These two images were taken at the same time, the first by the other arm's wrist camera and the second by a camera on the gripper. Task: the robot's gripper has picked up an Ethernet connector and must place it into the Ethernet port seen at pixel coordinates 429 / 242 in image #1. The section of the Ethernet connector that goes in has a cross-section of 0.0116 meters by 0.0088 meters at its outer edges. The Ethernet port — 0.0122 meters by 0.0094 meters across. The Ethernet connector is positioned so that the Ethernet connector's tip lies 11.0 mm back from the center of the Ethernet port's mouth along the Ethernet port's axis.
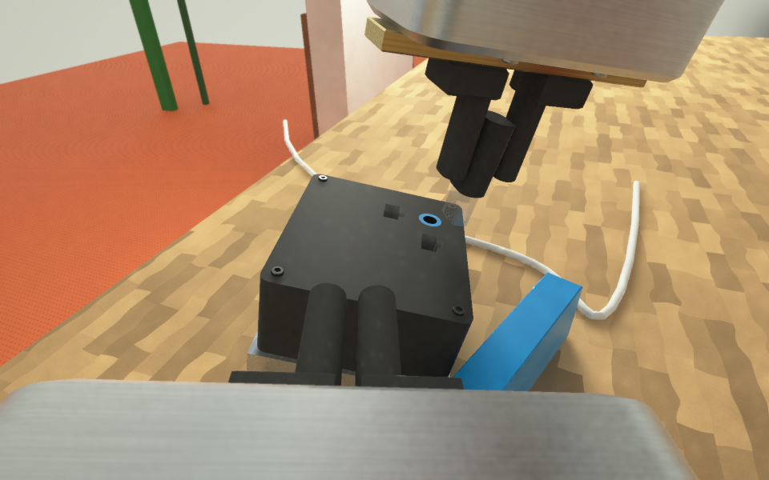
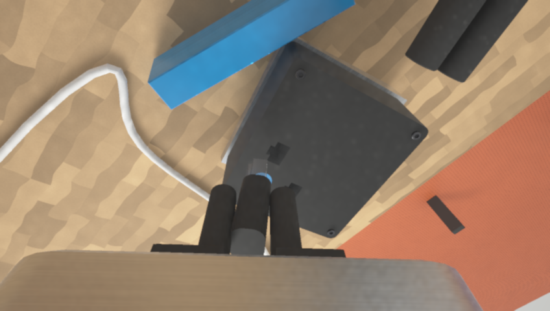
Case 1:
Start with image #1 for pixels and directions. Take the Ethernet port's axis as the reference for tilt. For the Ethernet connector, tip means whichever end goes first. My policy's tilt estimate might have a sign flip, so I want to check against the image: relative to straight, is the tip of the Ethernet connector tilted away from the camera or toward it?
The tip is tilted toward the camera.

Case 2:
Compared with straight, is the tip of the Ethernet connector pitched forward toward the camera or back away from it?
The tip is pitched forward toward the camera.

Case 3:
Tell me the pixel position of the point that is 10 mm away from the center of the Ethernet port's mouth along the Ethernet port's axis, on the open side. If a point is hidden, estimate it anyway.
(435, 223)

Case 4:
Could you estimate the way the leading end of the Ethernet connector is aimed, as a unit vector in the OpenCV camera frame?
[-0.27, 0.81, 0.52]

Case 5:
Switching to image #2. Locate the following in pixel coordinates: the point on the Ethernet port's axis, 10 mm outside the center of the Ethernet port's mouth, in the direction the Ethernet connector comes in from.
(279, 165)

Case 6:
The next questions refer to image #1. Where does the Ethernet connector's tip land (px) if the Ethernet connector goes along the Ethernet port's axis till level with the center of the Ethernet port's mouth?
(446, 239)

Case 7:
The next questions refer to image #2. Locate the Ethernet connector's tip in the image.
(259, 168)

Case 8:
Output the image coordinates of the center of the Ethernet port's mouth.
(278, 154)

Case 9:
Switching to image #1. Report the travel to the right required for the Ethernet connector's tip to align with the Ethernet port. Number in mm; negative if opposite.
-6.6

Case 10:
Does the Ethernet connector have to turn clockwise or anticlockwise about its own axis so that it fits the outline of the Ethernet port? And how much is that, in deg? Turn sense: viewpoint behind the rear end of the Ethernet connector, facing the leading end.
Clockwise, 23°

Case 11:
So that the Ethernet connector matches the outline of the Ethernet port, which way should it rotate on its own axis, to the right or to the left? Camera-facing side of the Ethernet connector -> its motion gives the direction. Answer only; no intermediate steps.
Left

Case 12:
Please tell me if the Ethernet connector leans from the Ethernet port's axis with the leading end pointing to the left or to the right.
Left

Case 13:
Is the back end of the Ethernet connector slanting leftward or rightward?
It slants rightward.

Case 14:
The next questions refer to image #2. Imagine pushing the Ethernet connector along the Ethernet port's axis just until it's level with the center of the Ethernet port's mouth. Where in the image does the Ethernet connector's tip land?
(260, 156)

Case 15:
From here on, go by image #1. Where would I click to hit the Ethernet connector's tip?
(453, 218)

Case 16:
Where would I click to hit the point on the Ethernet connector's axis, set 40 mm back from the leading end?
(490, 131)

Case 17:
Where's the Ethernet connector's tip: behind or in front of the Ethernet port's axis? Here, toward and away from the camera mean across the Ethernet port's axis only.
Behind

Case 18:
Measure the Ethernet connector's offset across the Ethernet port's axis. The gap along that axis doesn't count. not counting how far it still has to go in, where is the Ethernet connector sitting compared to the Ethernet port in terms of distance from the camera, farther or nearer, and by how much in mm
farther, 6.6 mm

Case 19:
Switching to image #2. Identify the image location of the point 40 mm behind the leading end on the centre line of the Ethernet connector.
(249, 232)
